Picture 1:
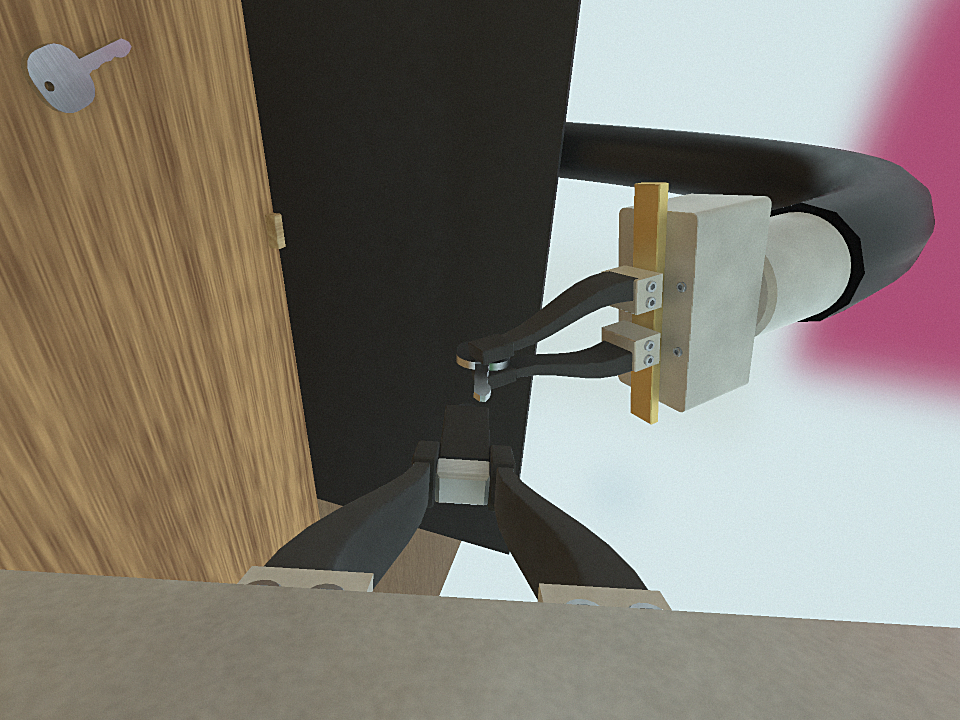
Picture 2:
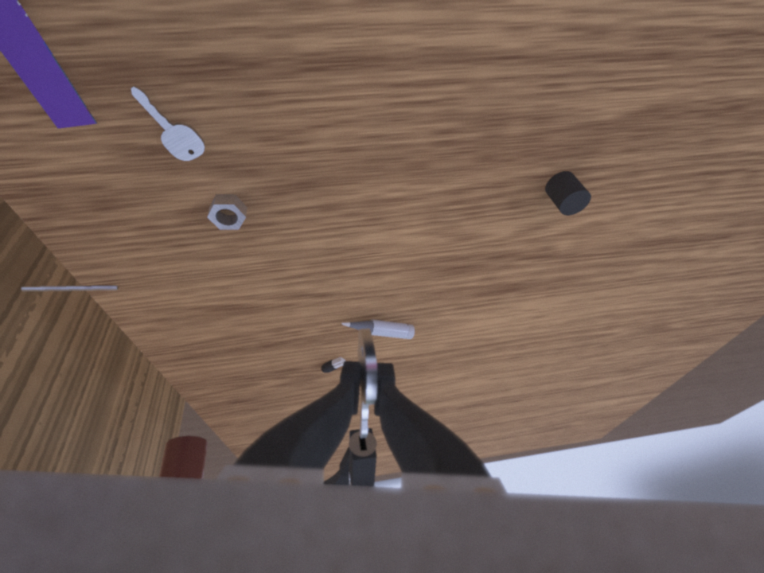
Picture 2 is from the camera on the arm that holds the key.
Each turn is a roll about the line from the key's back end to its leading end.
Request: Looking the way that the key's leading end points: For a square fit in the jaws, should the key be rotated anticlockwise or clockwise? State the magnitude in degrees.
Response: 10.2° clockwise

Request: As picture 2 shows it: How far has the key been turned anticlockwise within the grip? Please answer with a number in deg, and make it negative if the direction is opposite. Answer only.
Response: 10.2

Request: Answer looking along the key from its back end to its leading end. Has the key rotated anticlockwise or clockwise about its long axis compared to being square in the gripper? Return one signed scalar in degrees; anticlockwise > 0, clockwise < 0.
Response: 10.2
